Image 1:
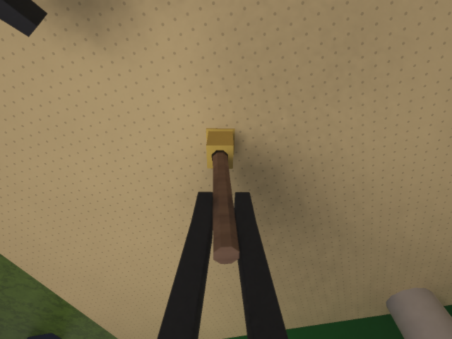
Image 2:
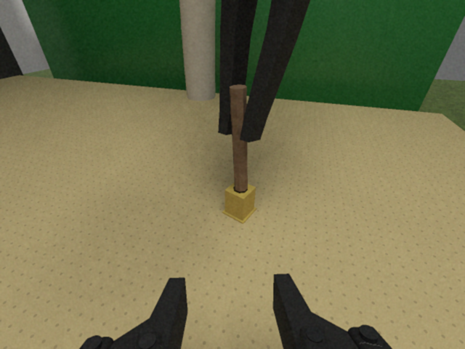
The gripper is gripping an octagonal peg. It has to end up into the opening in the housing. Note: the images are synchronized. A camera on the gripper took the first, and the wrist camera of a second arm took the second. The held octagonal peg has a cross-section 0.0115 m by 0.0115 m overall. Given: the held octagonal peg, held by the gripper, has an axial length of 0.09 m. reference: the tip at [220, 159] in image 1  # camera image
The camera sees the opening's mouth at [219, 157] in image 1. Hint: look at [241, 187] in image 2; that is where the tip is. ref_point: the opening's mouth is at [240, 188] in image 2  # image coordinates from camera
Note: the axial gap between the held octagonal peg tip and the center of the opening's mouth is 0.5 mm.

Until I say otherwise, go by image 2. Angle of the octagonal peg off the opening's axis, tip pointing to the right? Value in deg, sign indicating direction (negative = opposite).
3

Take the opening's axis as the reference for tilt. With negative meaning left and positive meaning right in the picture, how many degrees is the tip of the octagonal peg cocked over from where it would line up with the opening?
3°

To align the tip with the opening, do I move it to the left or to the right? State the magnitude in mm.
left, 0.5 mm

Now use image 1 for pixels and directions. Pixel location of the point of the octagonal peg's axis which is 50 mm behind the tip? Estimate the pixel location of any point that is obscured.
[222, 198]

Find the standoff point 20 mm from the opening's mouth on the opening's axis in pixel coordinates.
[219, 171]

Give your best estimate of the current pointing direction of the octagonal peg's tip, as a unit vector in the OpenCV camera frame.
[-0.05, -0.52, 0.85]

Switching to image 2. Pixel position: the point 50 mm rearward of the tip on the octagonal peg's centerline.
[239, 138]

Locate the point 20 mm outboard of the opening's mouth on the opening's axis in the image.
[241, 170]

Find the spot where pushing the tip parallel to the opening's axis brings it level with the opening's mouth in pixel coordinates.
[241, 187]

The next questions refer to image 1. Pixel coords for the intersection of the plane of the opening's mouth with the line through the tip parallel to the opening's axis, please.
[220, 158]
